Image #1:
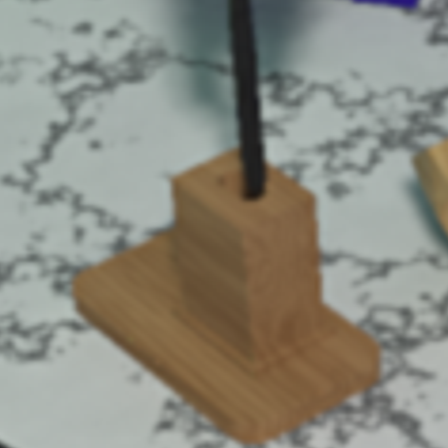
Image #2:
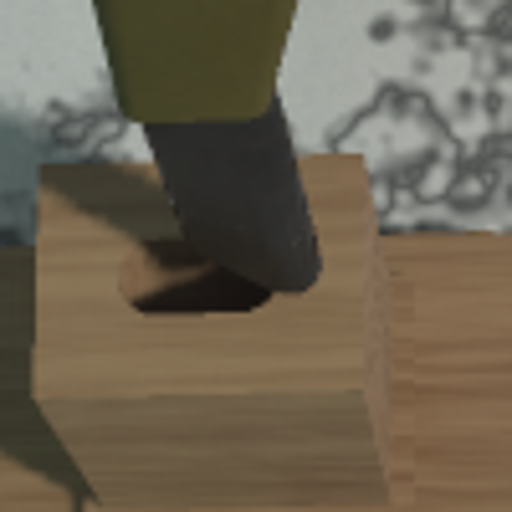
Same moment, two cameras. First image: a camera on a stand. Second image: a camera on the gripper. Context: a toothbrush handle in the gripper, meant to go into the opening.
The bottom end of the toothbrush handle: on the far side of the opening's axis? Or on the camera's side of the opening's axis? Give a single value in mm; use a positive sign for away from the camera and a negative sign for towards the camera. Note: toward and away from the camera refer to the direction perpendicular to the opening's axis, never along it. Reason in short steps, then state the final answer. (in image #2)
Image #2: lower end at (258, 264), opening at (198, 275)
Image #1: lower end at (255, 186), opening at (242, 186)
Let g be the gap along the axis, d the offset away from image #2's camera, and s the offset to the right in image #2
s ≈ 4.8 mm
In image #2 it looks -0.9 mm out along the axis: 0.35 g + 0.94 d - 0.03 s = -0.9
In image #1 it looks -0.2 mm out along the axis: 0.82 g + 0.46 d - 0.34 s = -0.2
Solving: g = 2.8 mm, d = -1.8 mm
=> -1.8

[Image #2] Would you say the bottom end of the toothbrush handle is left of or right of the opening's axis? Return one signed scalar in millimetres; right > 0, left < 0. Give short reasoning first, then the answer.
Lower end at (258, 264), opening at (198, 275)
Gap along the axis ≈ 2.7 mm
Pushed straight in, it lands at (262, 275)
Its miss has a component of 59.8 px right
Scale that way ≈ 12.52 px/mm
Offset = 59.8 / 12.52 = 4.8 mm
=> 4.8

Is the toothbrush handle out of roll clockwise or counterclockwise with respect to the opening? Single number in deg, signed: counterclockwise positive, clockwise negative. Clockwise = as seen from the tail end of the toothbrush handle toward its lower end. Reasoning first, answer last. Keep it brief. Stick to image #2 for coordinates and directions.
Across its lower end, its midline runs from (249, 279) to (267, 248)
Matched to the opening, that would run from (258, 281) to (258, 246)
So it's rolled about 28° clockwise
=> -28

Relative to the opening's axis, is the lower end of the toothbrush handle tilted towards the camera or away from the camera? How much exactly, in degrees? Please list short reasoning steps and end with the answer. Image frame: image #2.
Lower end at (258, 264)
20 mm back along its center line: (228, 171)
If it were straight, that would be at (228, 171)
The difference has a component of 0.0 px away from the camera
At about 13.09 px/mm, that's 0.0 / 13.09 = 0.0 mm
Its tail end leans asin(0.0 / 20) = 0° that way
=> 0 degrees

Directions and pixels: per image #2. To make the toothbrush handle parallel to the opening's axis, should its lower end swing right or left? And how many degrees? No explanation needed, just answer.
0 degrees
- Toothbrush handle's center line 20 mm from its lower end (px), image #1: (248, 107)
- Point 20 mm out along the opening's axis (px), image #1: (235, 108)
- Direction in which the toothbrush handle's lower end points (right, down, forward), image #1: [0.01, 0.81, 0.59]
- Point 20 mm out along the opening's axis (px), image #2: (163, 185)
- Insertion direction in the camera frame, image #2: [0.13, 0.16, 0.98]
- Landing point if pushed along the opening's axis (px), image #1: (256, 196)
